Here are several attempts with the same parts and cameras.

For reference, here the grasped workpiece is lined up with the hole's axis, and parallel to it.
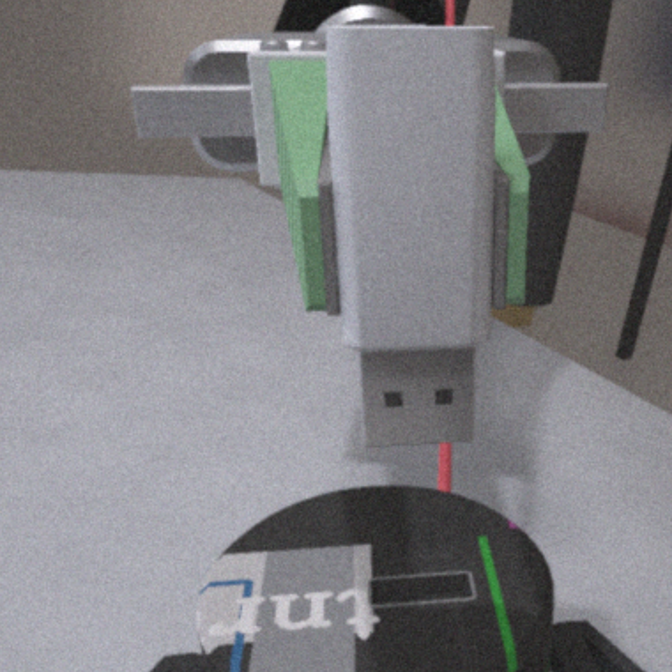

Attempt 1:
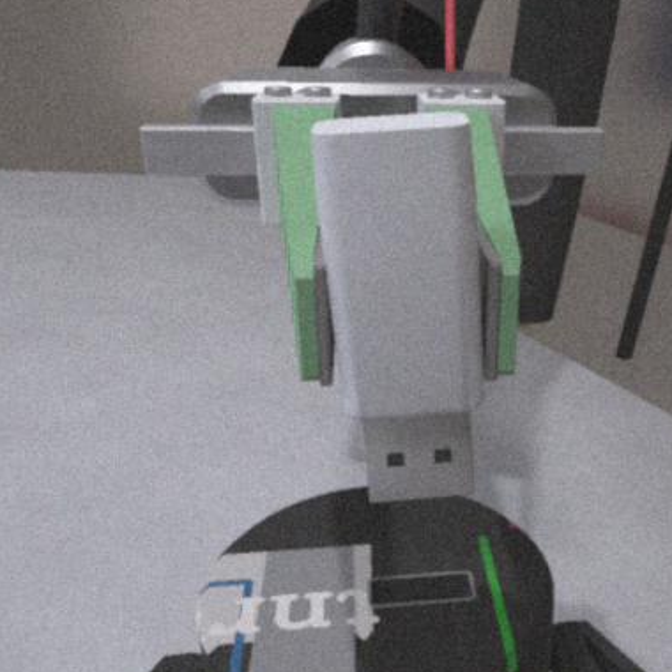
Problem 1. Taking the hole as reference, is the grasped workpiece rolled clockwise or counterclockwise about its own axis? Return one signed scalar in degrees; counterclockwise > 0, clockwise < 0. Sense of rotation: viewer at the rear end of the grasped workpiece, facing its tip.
-3

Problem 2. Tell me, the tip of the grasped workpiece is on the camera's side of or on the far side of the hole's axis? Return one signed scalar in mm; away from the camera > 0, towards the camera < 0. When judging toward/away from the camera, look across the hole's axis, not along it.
1.6

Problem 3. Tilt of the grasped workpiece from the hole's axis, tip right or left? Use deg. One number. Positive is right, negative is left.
3
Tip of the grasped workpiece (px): (422, 488)
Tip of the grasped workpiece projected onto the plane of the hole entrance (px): (424, 580)
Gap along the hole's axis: 13.4 mm

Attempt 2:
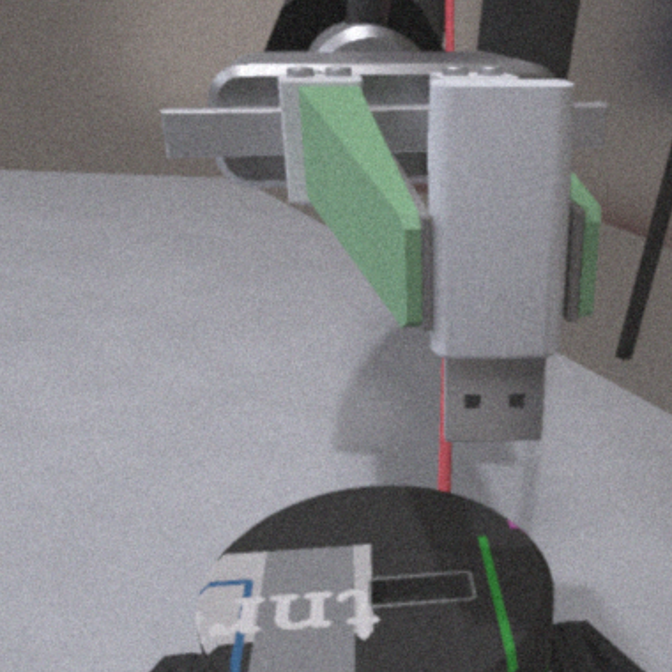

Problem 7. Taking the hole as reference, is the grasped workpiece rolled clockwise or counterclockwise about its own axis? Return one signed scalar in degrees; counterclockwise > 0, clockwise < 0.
-5

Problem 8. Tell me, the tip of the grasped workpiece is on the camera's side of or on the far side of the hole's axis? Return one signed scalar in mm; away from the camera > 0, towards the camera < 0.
10.3

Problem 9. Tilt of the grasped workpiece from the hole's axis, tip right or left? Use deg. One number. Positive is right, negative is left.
0
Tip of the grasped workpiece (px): (492, 433)
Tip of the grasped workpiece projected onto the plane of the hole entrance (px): (489, 538)
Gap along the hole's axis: 16.0 mm

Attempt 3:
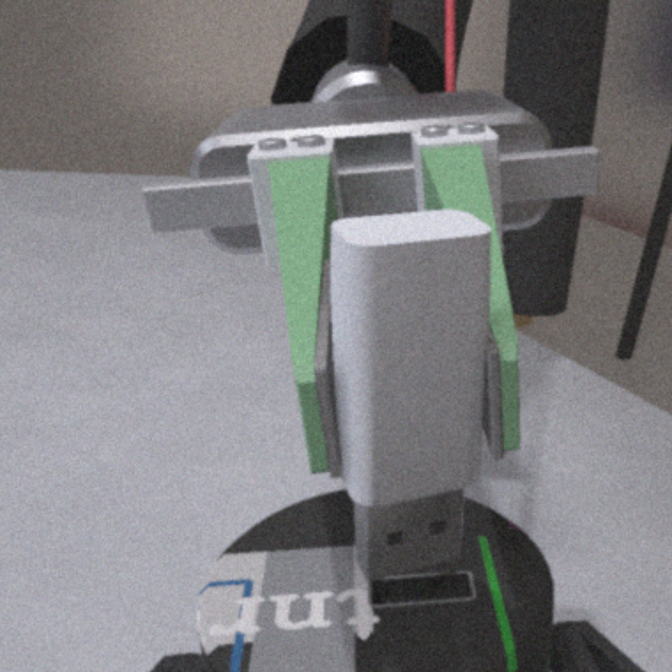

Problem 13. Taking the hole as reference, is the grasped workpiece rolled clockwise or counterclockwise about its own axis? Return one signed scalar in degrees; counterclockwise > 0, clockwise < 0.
17

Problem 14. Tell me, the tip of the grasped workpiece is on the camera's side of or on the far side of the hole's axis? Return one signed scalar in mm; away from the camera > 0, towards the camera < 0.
0.5

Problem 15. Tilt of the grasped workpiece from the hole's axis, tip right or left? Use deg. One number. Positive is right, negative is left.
-2
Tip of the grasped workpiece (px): (409, 559)
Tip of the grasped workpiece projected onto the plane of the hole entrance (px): (409, 586)
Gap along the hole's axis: 4.2 mm

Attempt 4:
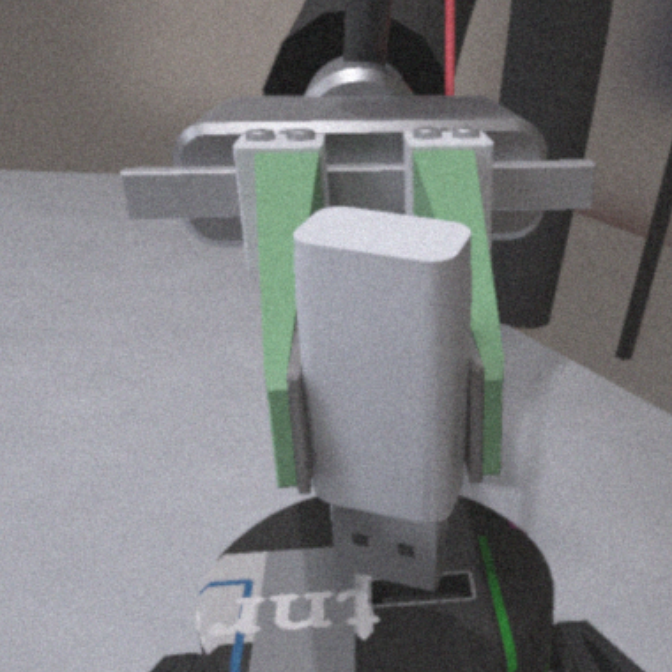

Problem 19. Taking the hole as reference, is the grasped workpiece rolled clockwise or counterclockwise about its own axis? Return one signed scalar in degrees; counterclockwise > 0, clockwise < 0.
-22

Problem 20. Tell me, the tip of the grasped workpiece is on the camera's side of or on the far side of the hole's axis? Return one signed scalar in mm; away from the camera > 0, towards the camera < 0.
-3.2

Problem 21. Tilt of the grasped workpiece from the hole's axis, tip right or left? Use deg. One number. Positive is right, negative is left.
-1
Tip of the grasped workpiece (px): (391, 567)
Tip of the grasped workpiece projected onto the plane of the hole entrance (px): (392, 608)
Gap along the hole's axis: 6.0 mm
